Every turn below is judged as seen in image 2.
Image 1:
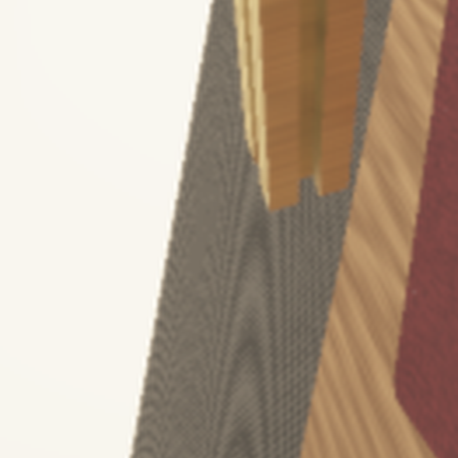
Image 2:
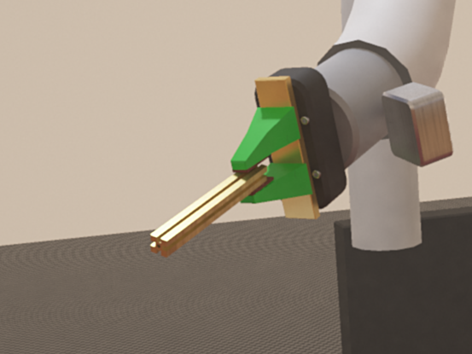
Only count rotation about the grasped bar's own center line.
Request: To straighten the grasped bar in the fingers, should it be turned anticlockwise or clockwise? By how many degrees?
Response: 17.4 degrees anticlockwise
